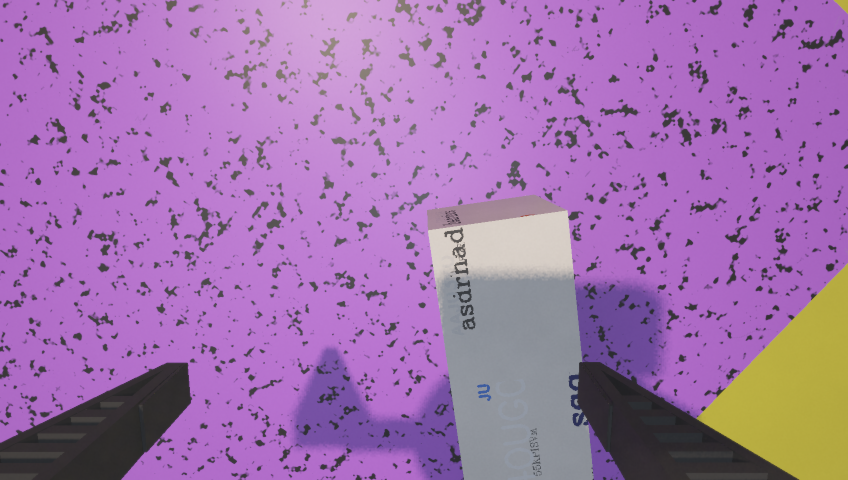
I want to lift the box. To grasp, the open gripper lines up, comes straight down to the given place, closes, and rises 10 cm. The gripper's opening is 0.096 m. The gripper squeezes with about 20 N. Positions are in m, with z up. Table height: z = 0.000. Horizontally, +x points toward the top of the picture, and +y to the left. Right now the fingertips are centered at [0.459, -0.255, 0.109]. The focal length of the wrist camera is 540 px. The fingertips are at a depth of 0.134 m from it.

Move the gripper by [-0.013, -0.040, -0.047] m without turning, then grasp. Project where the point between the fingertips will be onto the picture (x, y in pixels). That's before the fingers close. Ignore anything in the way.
[513, 357]

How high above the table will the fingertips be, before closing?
0.062 m

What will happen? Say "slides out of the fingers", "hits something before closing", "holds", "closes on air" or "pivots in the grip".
closes on air
